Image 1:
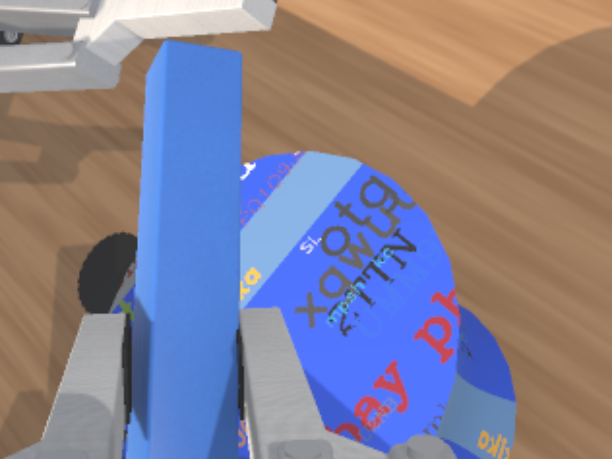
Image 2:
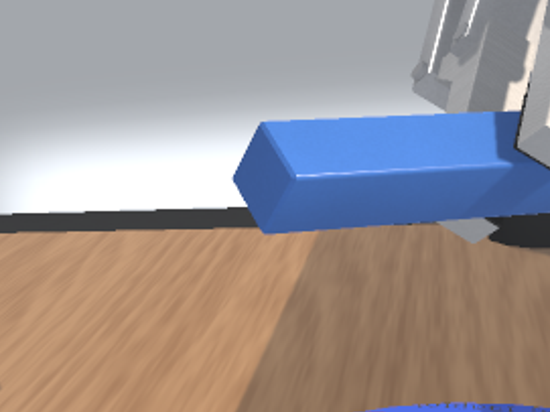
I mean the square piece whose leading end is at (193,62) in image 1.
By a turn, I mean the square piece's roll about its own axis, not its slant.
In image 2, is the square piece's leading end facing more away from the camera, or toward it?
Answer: toward
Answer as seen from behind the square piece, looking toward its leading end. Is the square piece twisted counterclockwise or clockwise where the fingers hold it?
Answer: clockwise
